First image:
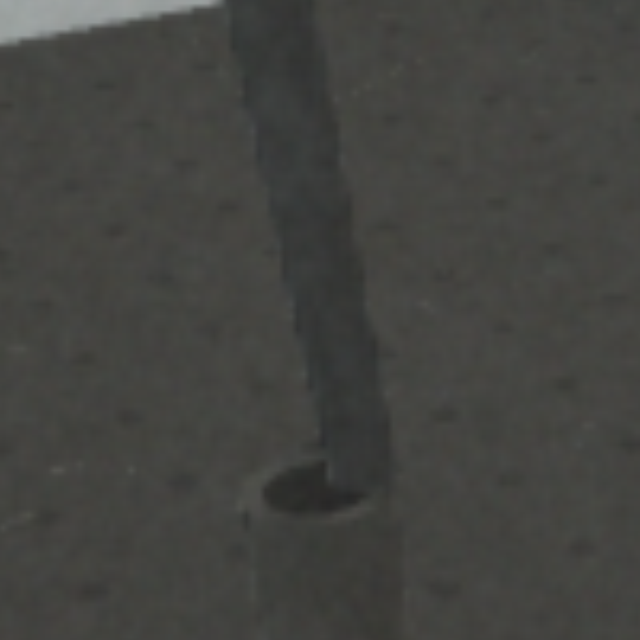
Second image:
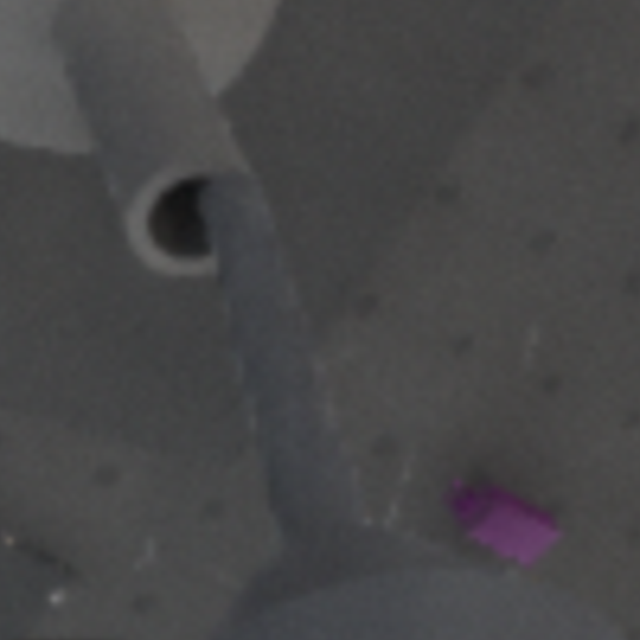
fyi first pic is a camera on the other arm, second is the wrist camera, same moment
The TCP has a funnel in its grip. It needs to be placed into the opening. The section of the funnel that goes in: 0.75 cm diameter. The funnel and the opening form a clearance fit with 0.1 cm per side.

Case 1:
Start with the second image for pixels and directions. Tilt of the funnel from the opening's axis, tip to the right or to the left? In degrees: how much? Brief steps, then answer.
Tip at [231, 198]
50 mm back along its center line: [331, 558]
If it were straight, that would be at [396, 557]
The difference has a component of 59.2 px to the left
At about 12.83 px/mm, that's 59.2 / 12.83 = 4.6 mm
Its rear end leans asin(4.6 / 50) = 5° that way, so its tip points to the right
=> right, 5°

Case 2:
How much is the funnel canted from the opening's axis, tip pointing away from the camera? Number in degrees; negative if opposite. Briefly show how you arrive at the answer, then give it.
Tip at [231, 198]
50 mm back along its center line: [331, 558]
If it were straight, that would be at [396, 557]
The difference has a component of 23.5 px nearer to the camera
At about 8.65 px/mm, that's 23.5 / 8.65 = 2.7 mm
Its rear end leans asin(2.7 / 50) = 3° that way, so its tip points further from the camera
=> 3

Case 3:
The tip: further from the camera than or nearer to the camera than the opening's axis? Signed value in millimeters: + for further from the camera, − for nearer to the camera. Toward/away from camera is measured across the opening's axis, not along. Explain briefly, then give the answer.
The second image: tip at [231, 198], opening at [195, 218]
The first image: tip at [364, 476], opening at [318, 488]
Let g be the gap along the axis, d the offset away from the second image's camera, and s the offset to the right in the second image
s ≈ 3.9 mm
In the second image it looks -0.4 mm out along the axis: 0.61 g + 0.8 d - 0.01 s = -0.4
In the first image it looks 0.5 mm out along the axis: 0.88 g - 0.46 d - 0.12 s = 0.5
Solving: g = 0.6 mm, d = -0.9 mm
=> -0.9

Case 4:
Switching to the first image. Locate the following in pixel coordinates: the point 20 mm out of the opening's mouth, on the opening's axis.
[291, 269]

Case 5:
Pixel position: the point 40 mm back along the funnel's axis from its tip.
[271, 11]

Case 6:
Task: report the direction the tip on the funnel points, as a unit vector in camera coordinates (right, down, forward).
[0.18, 0.90, 0.39]

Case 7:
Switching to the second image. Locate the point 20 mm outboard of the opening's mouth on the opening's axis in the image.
[251, 347]

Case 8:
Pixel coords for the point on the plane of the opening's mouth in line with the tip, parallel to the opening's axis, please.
[230, 194]

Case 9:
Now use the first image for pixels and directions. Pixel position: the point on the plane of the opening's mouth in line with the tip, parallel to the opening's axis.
[365, 483]

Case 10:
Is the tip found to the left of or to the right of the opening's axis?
right
